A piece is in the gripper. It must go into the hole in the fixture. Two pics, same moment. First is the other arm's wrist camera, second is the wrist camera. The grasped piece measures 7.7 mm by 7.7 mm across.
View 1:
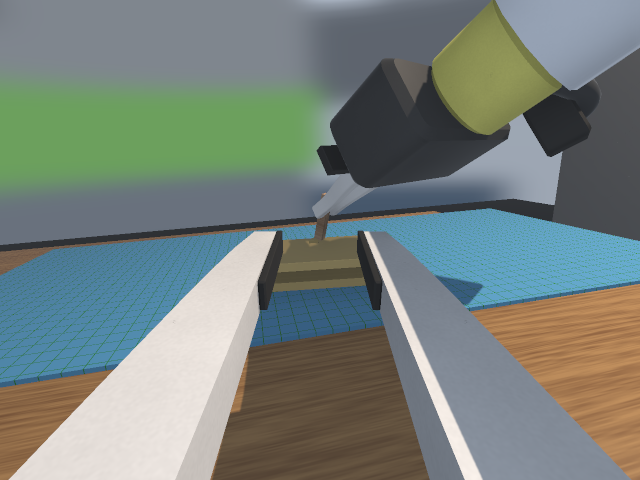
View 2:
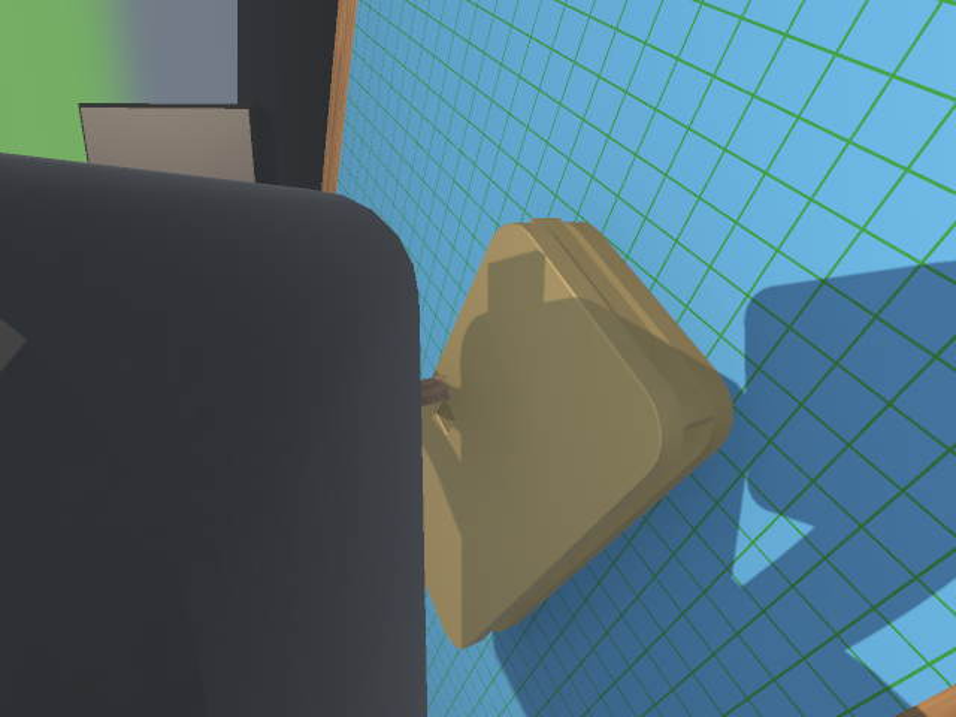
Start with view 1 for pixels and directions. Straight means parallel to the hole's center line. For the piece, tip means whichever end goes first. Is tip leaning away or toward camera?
away
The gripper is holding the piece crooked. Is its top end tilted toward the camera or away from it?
toward
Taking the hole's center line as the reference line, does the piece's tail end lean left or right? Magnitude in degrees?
12° right
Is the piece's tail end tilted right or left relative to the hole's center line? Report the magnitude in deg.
12° right
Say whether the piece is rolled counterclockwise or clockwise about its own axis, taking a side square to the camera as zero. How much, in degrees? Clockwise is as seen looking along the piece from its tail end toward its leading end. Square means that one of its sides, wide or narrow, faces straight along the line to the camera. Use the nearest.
Can't tell exactly from this view: probably between 63° clockwise and 6° clockwise. I'd look again from closer, or from another side.
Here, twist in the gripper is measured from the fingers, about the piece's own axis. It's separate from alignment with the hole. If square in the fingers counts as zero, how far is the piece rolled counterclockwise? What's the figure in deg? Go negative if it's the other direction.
20
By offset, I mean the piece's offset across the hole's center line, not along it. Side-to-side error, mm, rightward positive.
5.8 mm
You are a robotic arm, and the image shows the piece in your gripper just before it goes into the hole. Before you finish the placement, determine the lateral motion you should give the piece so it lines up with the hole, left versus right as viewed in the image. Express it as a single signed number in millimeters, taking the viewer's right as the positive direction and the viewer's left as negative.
-5.8 mm
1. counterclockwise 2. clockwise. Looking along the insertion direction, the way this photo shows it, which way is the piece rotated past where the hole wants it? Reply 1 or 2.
2
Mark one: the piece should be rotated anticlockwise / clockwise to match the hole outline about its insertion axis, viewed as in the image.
anticlockwise
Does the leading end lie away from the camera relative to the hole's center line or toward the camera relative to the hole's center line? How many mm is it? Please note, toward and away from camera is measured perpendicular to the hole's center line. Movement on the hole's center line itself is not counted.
6.5 mm away
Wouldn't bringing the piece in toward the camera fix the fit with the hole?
Yes
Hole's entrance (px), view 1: [313, 241]
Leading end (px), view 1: [319, 238]
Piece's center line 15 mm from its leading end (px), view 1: [322, 223]
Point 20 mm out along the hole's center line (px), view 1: [312, 220]
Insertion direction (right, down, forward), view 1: [0.05, 0.96, 0.26]
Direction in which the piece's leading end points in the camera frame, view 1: [-0.16, 0.90, 0.41]
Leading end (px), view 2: [438, 389]
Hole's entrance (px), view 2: [444, 415]
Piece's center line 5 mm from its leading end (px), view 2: [426, 391]
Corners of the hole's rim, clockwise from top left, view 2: [443, 396], [454, 418], [446, 434], [435, 412]
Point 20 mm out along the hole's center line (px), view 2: [386, 428]
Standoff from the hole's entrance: 1.3 mm
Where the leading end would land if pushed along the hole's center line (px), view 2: [442, 388]
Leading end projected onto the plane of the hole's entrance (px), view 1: [319, 239]
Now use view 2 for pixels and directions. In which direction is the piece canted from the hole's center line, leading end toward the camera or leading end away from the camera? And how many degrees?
15° away
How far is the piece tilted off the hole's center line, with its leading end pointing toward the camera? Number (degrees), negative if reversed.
-15
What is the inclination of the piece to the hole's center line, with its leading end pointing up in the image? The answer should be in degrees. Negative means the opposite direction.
2
